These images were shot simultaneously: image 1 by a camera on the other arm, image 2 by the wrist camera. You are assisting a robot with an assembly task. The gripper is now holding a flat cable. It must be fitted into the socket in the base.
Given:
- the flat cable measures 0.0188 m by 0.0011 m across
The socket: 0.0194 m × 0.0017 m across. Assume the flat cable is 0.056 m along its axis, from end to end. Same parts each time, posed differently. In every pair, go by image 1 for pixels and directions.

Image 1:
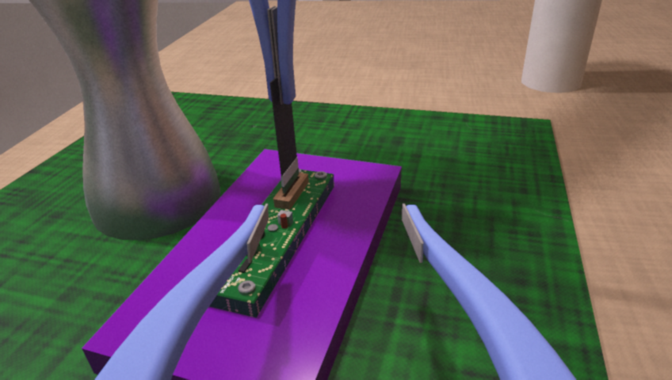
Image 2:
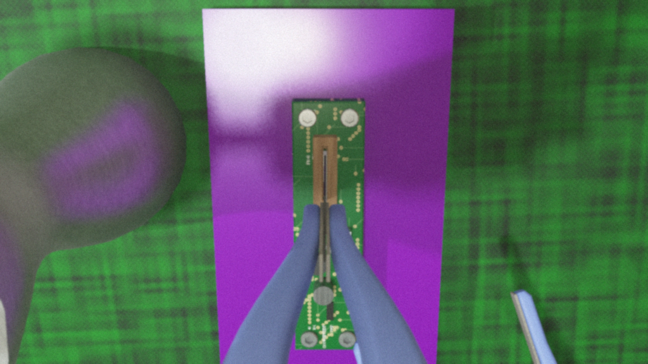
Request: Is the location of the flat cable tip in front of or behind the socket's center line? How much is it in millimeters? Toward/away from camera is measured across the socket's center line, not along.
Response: 0.0 mm

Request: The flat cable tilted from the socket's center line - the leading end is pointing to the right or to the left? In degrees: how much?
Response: 0°
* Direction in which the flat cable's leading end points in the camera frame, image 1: [0.04, 0.84, 0.54]

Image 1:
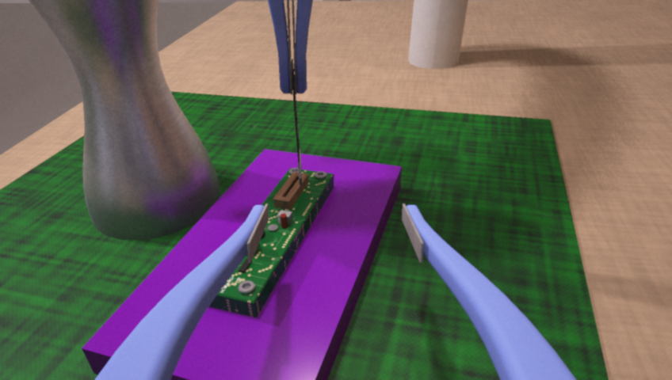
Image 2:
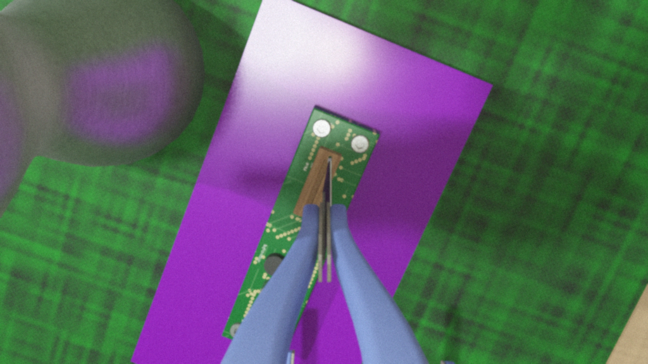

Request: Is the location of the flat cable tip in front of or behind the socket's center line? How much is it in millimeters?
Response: Behind, 1.9 mm

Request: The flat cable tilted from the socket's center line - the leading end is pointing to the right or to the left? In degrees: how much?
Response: Left, 1°
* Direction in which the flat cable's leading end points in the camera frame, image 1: [0.03, 0.86, 0.52]

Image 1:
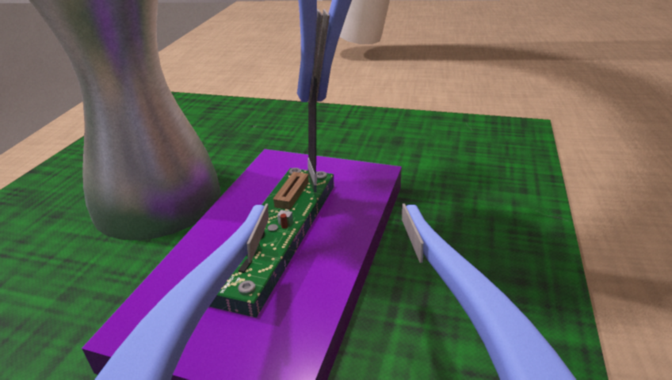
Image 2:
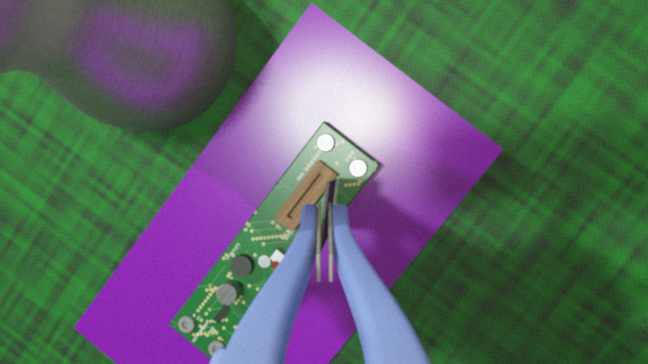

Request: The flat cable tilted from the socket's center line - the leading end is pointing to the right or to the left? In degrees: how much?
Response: Left, 4°
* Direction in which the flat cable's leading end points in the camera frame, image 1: [-0.02, 0.87, 0.49]
